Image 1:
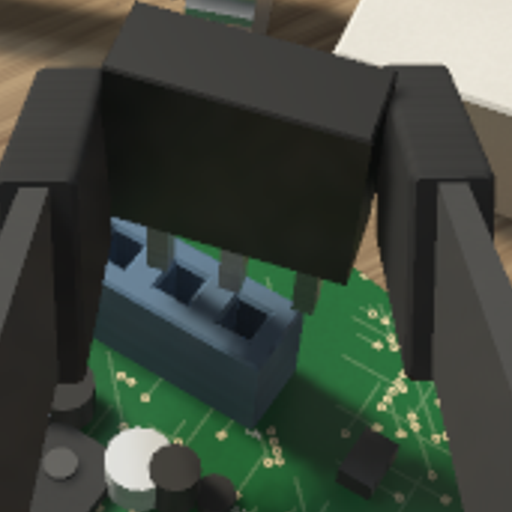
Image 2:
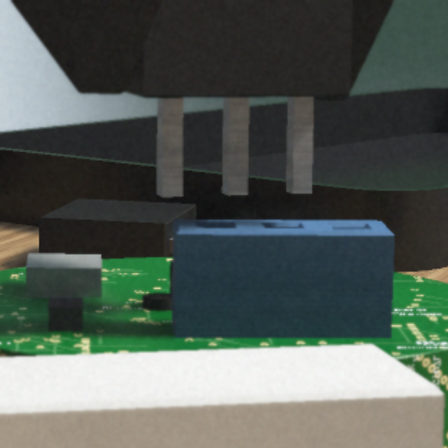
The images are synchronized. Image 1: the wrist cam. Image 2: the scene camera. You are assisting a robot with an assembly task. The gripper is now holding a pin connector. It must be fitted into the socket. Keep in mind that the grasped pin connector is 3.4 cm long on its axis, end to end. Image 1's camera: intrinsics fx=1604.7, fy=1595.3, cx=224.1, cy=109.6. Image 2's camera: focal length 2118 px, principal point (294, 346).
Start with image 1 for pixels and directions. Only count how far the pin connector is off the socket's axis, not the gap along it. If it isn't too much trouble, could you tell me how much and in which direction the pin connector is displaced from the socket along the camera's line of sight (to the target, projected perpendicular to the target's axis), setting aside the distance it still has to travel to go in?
2.2 mm toward the camera

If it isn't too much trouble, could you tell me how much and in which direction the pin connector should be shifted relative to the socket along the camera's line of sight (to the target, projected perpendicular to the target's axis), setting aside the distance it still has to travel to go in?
2.2 mm away from the camera

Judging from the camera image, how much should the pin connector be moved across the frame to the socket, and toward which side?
5.4 mm toward the left

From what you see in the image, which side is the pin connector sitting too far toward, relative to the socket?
The right

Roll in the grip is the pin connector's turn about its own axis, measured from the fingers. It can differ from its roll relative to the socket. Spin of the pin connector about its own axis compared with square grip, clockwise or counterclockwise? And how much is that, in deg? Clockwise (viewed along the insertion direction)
18 deg clockwise

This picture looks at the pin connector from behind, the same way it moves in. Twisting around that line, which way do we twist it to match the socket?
Clockwise.

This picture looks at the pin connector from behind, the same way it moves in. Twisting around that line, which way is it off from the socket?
Counterclockwise.
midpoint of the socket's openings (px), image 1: (181, 281)
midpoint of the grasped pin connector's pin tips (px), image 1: (232, 281)
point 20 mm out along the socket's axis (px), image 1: (187, 166)
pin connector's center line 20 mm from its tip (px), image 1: (241, 165)
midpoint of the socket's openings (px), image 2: (282, 225)
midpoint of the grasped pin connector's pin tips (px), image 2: (234, 194)
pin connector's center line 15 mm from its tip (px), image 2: (236, 65)
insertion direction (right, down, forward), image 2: [-0.02, 0.98, 0.20]
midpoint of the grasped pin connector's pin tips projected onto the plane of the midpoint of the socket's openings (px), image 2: (234, 226)
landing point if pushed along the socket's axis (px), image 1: (230, 301)
